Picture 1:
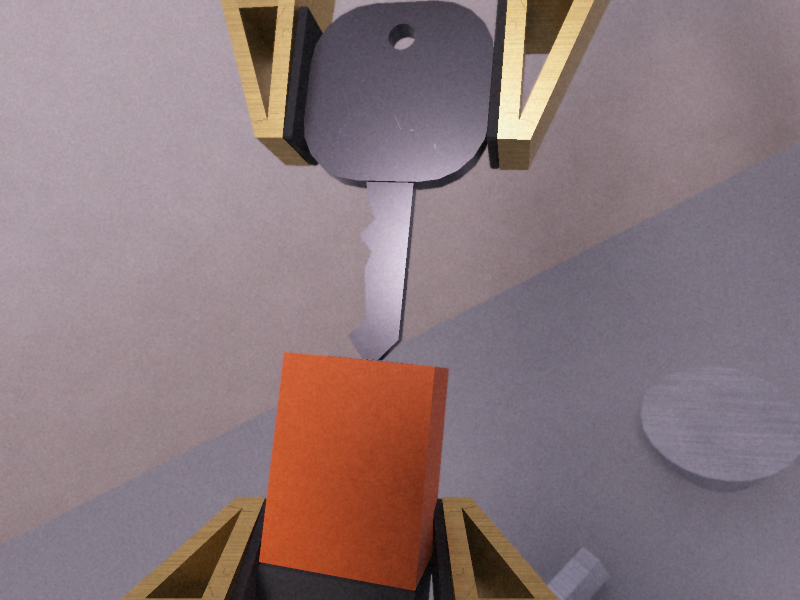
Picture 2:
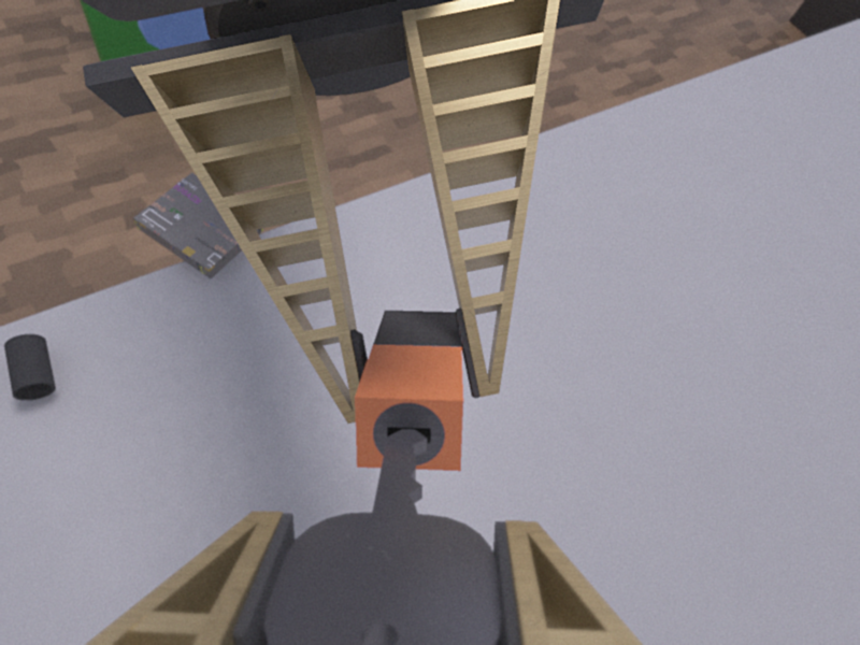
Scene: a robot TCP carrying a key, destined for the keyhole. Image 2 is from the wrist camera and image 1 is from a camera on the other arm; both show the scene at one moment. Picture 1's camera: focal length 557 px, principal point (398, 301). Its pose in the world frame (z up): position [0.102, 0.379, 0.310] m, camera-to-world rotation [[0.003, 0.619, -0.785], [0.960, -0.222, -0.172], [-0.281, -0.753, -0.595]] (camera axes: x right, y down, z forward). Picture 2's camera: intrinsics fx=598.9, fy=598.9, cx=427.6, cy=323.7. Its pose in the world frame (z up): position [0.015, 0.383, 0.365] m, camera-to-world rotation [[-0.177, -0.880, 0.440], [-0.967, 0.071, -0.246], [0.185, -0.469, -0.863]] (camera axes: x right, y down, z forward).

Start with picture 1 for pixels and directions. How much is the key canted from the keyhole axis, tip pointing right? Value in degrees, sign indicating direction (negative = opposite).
0
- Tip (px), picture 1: (372, 359)
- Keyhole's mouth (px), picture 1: (371, 360)
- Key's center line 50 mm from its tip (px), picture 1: (406, 22)
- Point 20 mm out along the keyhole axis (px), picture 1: (386, 219)
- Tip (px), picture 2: (408, 435)
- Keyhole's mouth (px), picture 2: (408, 434)
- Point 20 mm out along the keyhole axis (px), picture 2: (399, 501)
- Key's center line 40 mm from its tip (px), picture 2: (386, 603)
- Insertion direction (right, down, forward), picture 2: [0.04, -0.33, 0.94]
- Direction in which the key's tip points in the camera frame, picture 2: [0.04, -0.33, 0.94]
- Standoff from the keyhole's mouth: 0.000 m
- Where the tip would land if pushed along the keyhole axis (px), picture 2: (408, 434)
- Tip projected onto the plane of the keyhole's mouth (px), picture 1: (371, 360)
